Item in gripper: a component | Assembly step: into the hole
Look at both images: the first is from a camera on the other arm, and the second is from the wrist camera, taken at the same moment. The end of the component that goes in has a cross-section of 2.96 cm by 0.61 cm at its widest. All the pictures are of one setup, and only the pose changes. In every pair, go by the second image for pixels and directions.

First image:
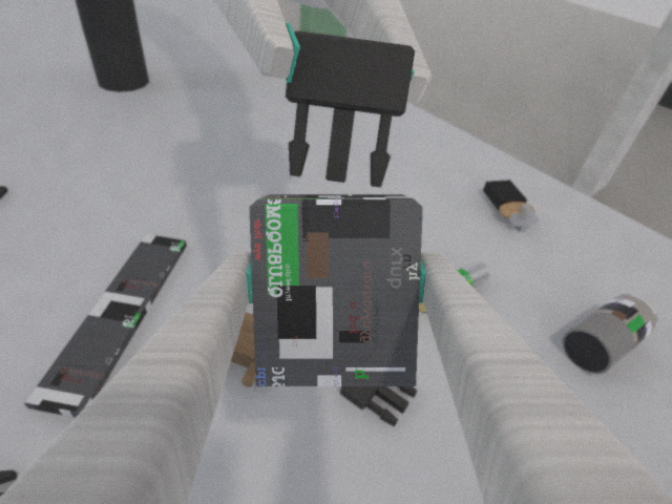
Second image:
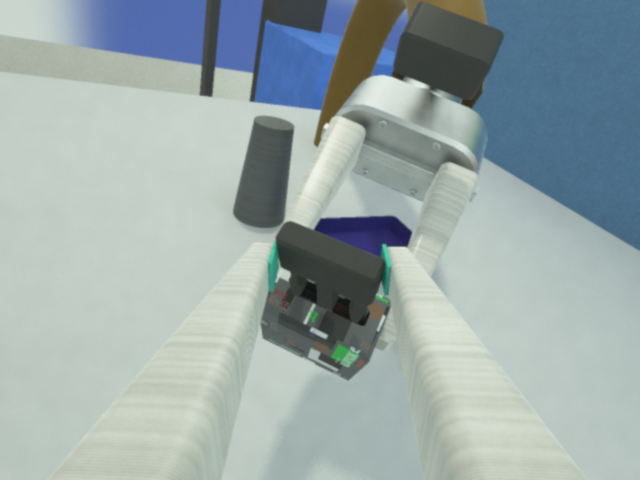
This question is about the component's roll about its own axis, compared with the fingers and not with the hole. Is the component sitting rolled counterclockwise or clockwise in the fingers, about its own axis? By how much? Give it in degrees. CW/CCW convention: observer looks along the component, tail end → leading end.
clockwise, 24°
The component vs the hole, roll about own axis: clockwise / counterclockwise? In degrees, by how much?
clockwise, 2°
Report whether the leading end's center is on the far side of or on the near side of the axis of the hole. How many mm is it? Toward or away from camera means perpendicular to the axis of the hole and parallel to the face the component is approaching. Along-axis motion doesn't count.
near side, 2.1 mm

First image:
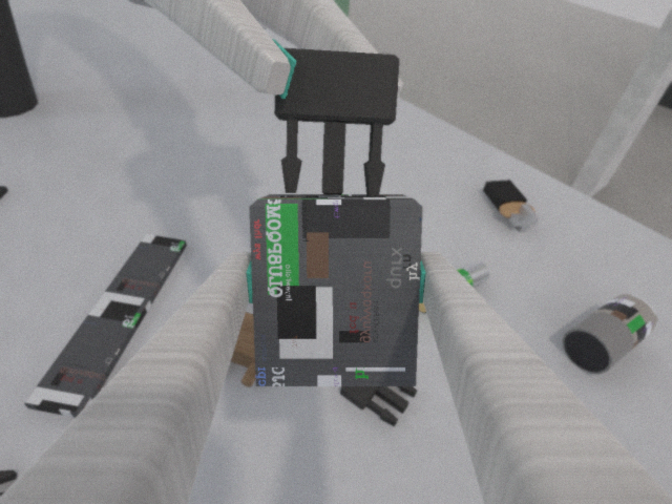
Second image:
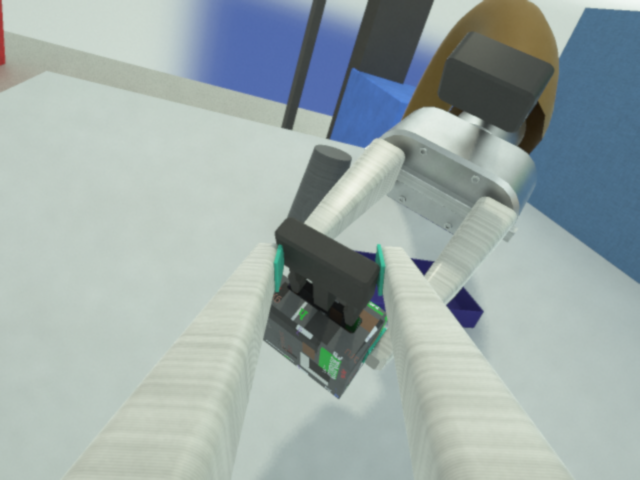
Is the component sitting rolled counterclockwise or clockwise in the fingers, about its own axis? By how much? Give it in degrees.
clockwise, 31°
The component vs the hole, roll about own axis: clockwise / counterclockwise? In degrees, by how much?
counterclockwise, 3°
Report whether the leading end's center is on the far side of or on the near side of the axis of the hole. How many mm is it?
far side, 0.4 mm

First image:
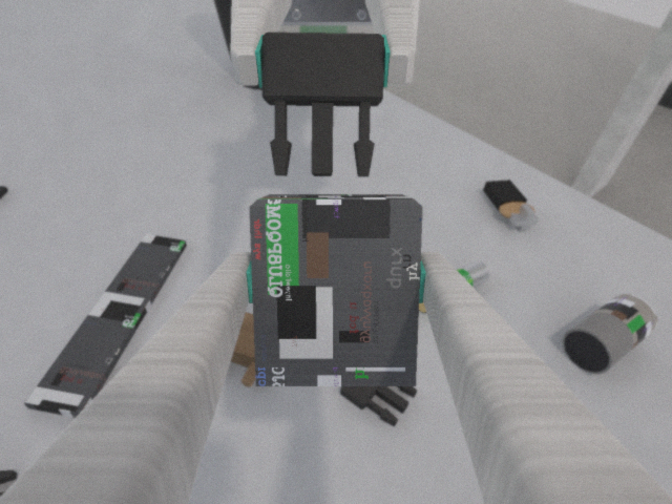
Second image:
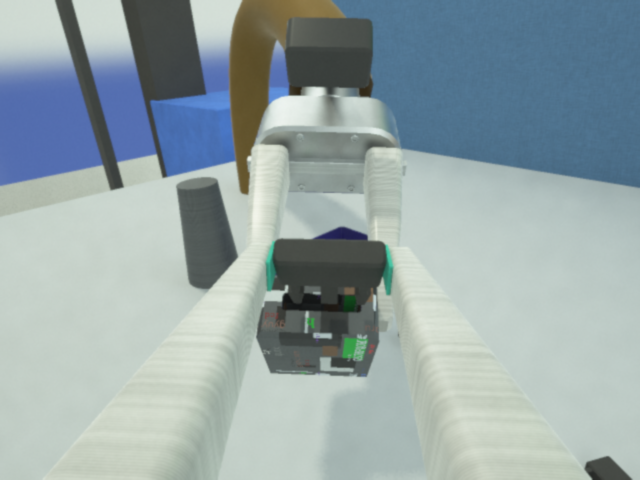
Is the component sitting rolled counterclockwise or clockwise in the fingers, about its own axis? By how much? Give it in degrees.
0°
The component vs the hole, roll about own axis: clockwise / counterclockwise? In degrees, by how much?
0°
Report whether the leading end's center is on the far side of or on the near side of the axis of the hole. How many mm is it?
near side, 0.1 mm

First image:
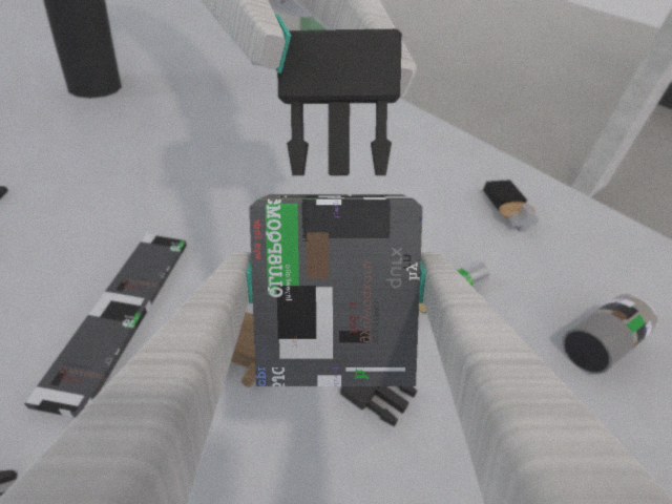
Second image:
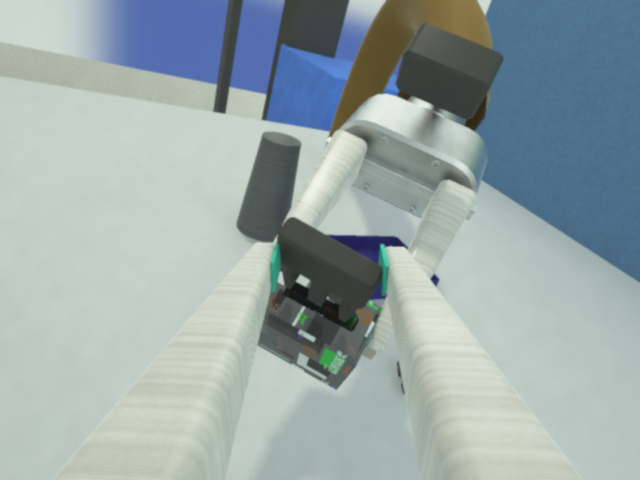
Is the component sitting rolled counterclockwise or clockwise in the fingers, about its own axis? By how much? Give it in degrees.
clockwise, 28°
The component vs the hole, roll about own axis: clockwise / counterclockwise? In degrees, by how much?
clockwise, 3°
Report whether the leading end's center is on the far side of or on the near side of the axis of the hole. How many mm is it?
far side, 0.4 mm

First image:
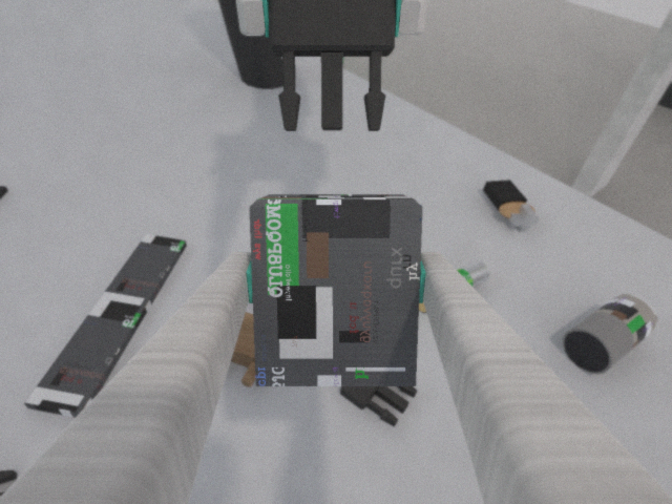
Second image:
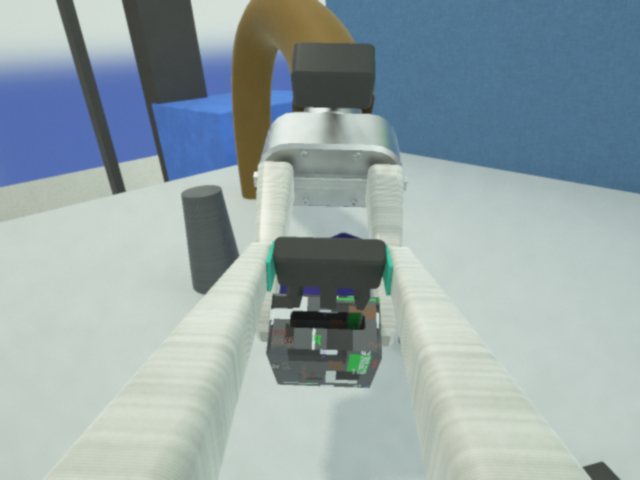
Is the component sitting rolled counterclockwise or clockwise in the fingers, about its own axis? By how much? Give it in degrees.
0°
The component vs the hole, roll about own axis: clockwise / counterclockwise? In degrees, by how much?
0°
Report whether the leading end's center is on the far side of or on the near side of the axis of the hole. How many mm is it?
0.0 mm

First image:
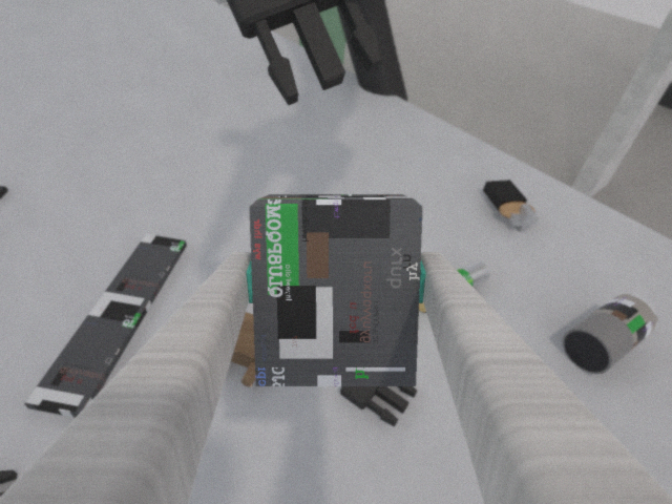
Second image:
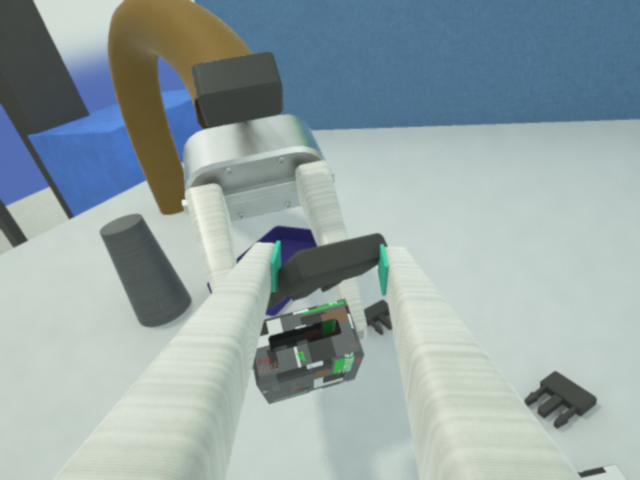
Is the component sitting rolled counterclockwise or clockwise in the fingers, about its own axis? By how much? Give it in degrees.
counterclockwise, 26°
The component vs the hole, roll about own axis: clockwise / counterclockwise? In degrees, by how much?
counterclockwise, 9°
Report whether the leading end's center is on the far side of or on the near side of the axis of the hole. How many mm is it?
far side, 7.4 mm
